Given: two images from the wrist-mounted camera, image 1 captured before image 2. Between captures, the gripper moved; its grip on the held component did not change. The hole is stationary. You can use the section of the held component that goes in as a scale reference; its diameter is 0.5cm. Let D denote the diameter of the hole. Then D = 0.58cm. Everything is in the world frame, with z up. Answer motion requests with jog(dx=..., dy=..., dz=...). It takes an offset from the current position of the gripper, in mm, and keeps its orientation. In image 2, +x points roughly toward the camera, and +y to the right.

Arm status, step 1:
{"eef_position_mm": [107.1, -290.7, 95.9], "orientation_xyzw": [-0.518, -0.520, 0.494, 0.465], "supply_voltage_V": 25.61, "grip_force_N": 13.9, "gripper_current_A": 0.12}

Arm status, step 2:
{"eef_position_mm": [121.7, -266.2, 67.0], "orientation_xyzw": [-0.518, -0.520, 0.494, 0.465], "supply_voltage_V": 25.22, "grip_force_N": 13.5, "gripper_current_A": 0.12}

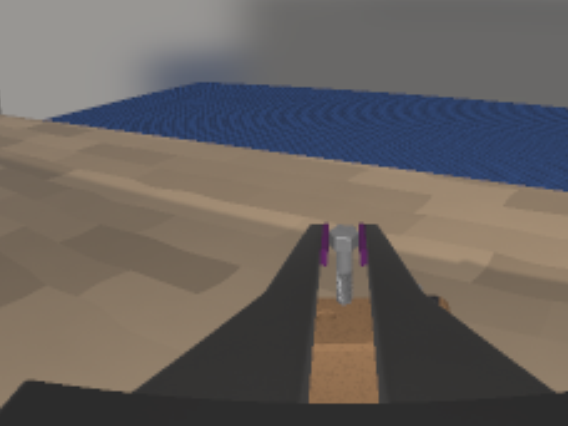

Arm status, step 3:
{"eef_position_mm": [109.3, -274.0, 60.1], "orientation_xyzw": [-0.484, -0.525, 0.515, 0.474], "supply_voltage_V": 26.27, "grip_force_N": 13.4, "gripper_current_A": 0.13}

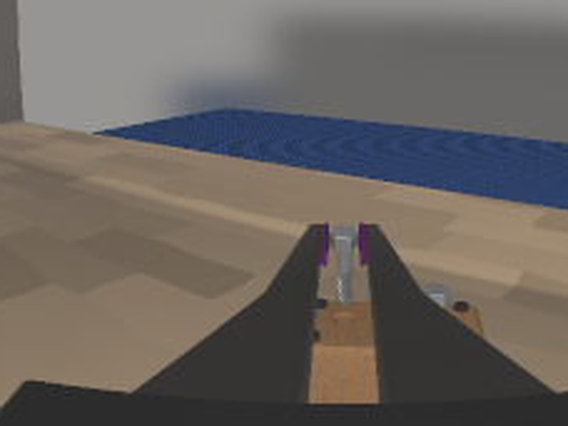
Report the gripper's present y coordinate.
-274.0

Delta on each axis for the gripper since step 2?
[-12.4, -7.8, -6.9]

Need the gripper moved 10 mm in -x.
jog(dx=-10.0, dy=0.0, dz=0.0)
